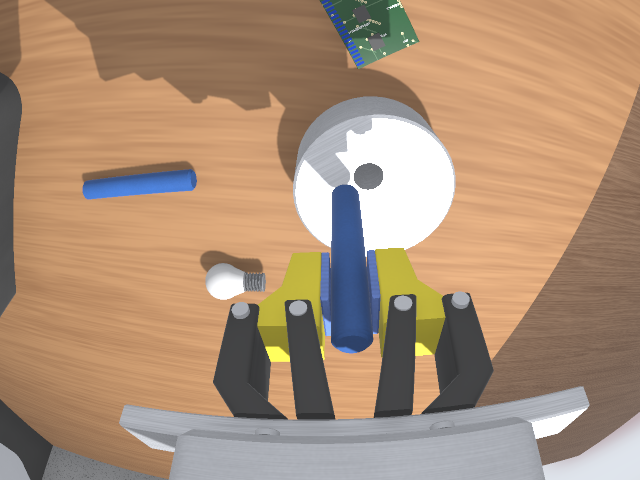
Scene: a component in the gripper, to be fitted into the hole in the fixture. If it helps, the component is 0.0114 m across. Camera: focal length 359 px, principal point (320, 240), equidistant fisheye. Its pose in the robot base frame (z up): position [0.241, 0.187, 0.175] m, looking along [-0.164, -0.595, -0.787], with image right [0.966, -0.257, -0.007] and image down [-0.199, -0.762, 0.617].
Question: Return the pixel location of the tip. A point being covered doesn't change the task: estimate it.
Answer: (345, 194)
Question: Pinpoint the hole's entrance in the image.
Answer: (368, 176)
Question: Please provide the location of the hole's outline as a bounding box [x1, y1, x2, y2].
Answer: [353, 163, 383, 189]
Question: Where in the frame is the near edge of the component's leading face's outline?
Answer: (343, 185)
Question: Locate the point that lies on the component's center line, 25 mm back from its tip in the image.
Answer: (347, 232)
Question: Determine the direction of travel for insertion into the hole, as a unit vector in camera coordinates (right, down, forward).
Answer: [0.01, -0.62, 0.79]
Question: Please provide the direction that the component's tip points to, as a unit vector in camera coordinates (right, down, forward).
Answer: [0.03, -0.65, 0.76]
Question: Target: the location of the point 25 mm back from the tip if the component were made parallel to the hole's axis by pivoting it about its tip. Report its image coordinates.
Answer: (348, 230)
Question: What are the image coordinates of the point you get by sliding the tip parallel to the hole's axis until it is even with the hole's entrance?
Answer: (344, 184)
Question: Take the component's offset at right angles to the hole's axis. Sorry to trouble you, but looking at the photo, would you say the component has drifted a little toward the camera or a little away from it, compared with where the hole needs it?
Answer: away
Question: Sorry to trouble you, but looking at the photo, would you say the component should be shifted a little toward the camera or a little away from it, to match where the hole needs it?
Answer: toward
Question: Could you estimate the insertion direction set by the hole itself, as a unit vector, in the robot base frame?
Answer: [0.00, 0.00, -1.00]
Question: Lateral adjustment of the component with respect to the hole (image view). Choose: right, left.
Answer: Right
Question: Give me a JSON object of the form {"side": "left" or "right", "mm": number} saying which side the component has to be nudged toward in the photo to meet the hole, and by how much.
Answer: {"side": "right", "mm": 11}
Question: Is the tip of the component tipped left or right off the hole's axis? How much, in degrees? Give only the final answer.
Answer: right, 1°
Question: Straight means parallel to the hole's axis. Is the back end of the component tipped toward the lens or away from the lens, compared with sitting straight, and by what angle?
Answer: Away from the lens, 2°
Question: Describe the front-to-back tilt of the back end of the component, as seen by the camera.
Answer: Leaning away from the camera
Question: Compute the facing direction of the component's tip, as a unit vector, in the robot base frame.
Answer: [0.03, 0.03, -1.00]
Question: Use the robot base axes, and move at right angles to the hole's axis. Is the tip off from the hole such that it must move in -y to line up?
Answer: no
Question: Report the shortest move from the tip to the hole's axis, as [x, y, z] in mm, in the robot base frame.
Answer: [11.1, 1.4, 0.0]
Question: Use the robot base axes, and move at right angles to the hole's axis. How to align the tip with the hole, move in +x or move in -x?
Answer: +x
